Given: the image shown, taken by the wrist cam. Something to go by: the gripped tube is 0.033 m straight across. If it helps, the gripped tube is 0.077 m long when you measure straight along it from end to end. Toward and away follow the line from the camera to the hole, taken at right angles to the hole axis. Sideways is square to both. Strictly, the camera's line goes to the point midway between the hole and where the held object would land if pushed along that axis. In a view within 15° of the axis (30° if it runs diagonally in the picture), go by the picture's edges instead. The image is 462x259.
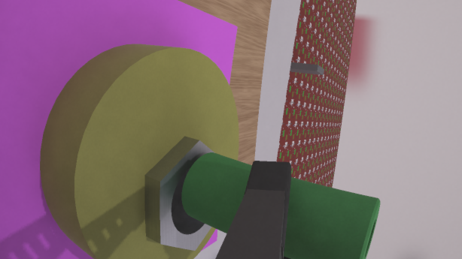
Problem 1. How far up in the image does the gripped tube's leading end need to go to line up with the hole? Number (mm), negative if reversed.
-7.7
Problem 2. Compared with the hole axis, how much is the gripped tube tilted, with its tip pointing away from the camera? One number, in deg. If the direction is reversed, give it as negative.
2
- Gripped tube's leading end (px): (205, 185)
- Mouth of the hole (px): (196, 199)
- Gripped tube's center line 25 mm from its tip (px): (251, 203)
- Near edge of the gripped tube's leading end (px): (185, 177)
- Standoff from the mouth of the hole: 3.0 mm
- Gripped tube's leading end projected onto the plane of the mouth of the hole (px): (200, 184)
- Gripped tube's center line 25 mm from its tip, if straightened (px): (252, 200)
